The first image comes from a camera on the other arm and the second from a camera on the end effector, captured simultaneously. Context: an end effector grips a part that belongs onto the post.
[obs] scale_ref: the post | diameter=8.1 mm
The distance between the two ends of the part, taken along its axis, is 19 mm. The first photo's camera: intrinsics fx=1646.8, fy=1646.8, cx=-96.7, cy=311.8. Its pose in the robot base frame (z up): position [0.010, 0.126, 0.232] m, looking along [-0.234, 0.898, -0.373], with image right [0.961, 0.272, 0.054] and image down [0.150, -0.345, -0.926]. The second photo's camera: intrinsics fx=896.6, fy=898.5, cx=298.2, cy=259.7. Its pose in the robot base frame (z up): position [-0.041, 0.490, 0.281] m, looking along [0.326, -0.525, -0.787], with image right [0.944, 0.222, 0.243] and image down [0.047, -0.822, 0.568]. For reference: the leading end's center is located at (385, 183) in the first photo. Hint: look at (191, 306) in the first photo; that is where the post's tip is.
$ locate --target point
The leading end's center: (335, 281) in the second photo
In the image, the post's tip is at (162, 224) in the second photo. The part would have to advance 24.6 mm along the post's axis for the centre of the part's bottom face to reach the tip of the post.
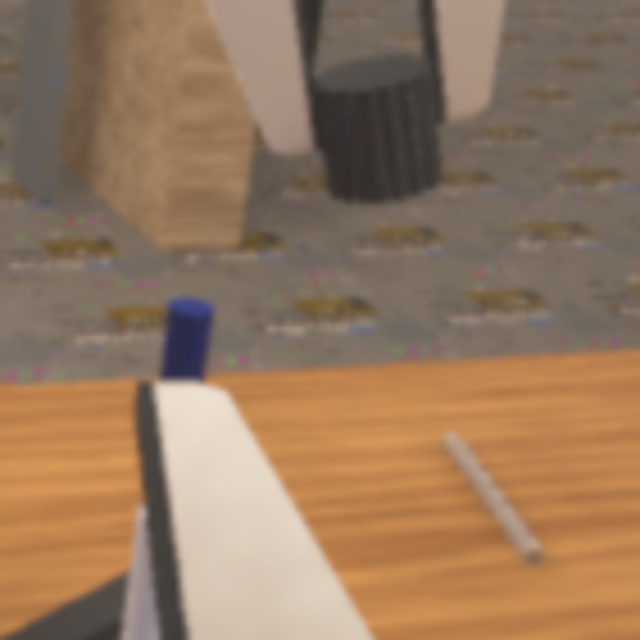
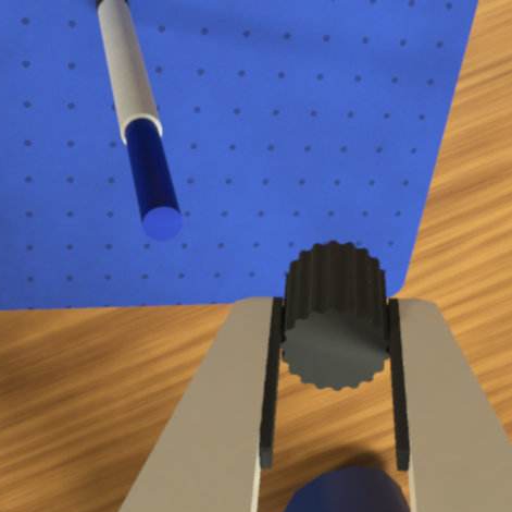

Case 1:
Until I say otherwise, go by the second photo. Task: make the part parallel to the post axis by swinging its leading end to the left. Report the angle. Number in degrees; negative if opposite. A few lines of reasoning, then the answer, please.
Leading end at (335, 281)
10 mm back along its center line: (335, 315)
If it were straight, that would be at (351, 314)
The difference has a component of 15.5 px to the left
At about 5.62 px/mm, that's 15.5 / 5.62 = 2.8 mm
Its rear end leans asin(2.8 / 10) = 16° that way, so its leading end points to the right
Answer: 16

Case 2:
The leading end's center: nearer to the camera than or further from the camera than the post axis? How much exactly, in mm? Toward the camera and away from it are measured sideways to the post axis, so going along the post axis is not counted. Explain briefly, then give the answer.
The second photo: leading end at (335, 281), post at (162, 224)
The first photo: leading end at (385, 183), post at (191, 306)
Let g be the gap along the axis, d the offset away from the second photo's camera, and s the offset to the right in the second photo
s ≈ 27.8 mm
In the second photo it looks 17.2 mm out along the axis: 0.55 g + 0.83 d - 0.12 s = 17.2
In the first photo it looks 24.1 mm out along the axis: 0.94 g - 0.33 d + 0.14 s = 24.1
Solving: g = 24.5 mm, d = 8.5 mm
Answer: Further, 8.5 mm
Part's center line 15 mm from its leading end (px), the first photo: (374, 97)
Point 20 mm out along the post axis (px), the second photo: (176, 282)
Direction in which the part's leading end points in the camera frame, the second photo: [0.04, -0.60, 0.80]
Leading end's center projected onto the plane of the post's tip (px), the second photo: (303, 211)
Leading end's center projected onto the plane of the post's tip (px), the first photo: (361, 320)

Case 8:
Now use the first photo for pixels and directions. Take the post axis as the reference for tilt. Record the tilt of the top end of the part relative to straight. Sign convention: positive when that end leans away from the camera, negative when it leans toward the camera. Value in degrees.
-4°

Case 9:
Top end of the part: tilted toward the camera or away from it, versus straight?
Toward

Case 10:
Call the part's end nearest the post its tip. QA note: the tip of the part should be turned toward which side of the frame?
Left

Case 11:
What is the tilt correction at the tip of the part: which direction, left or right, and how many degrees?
Left, 16°
